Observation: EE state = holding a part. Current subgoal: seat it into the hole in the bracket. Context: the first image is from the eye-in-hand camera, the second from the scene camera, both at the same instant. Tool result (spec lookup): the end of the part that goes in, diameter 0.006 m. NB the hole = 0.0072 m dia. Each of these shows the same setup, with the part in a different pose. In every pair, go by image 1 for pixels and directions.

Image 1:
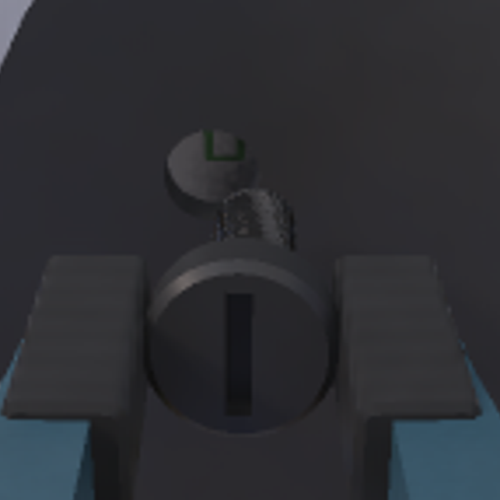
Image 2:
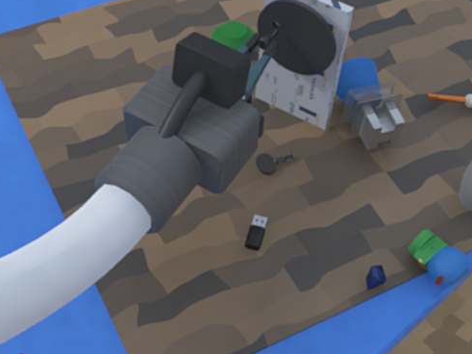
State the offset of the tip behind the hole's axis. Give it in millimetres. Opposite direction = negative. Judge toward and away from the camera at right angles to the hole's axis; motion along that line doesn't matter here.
1.7
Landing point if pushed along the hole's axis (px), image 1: x=254, y=198

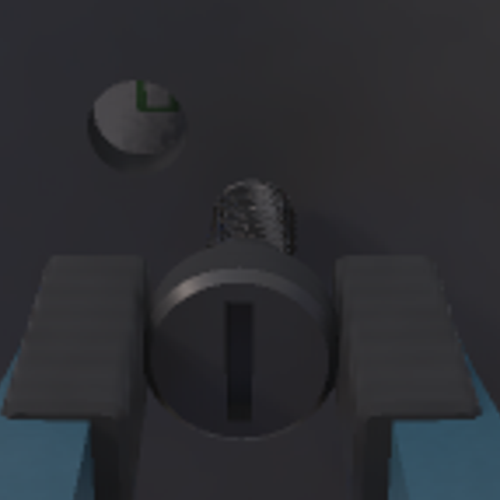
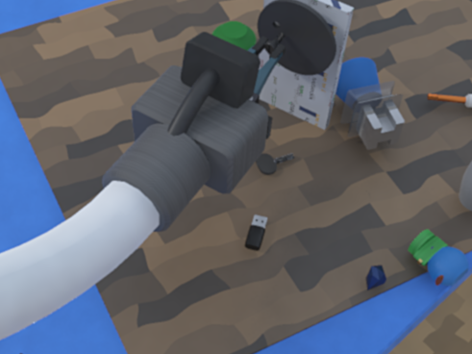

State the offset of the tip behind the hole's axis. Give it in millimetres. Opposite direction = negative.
5.0
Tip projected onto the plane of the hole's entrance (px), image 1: x=253, y=202

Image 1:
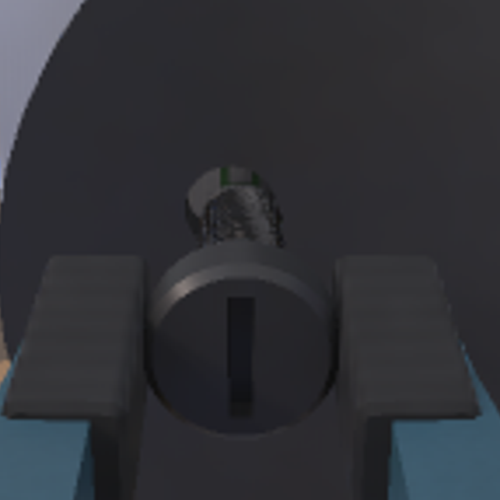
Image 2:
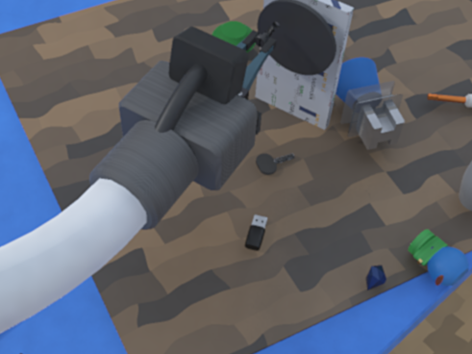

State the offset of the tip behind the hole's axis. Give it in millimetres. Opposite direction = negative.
-2.5
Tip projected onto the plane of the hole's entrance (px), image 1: x=241, y=179

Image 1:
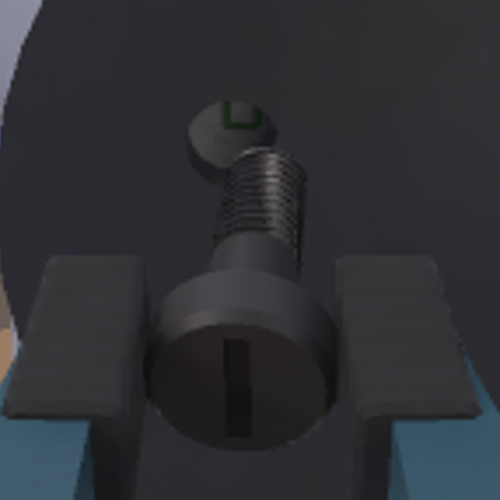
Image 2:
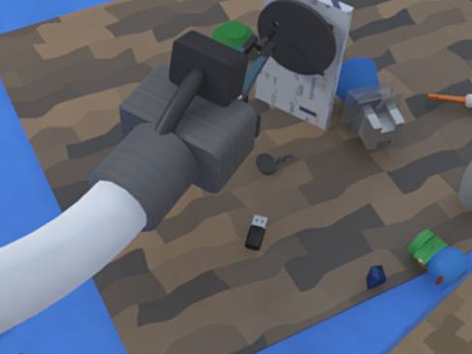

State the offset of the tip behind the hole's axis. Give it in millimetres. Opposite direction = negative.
-0.7
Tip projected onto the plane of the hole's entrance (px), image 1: x=264, y=136

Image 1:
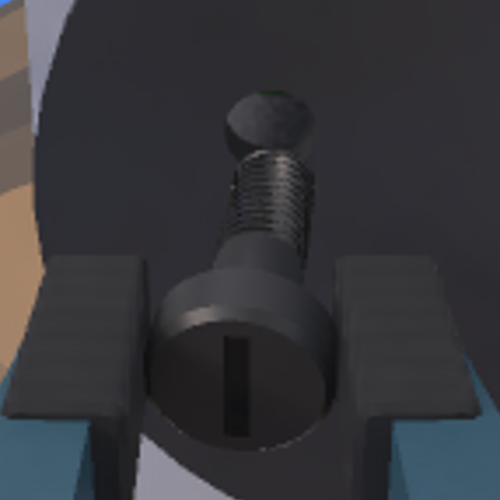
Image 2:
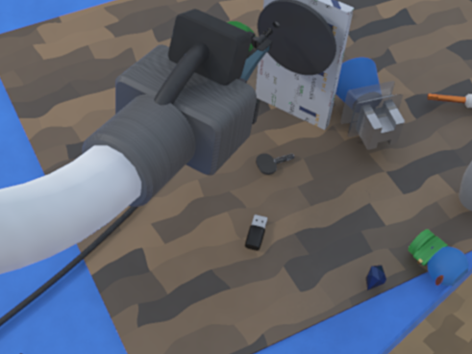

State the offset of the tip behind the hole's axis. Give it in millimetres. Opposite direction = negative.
-1.3
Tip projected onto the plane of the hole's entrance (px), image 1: x=272, y=116

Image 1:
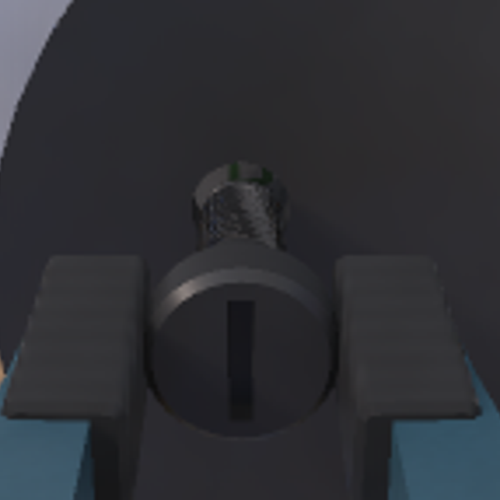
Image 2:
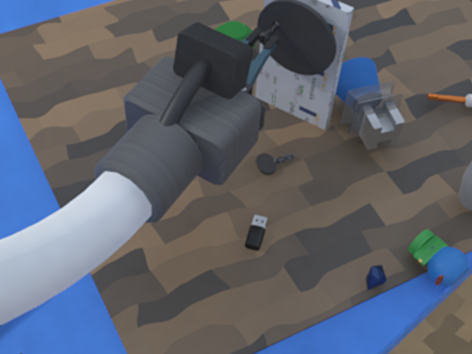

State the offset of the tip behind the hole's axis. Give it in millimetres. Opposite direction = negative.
0.0
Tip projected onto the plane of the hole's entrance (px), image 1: x=241, y=209
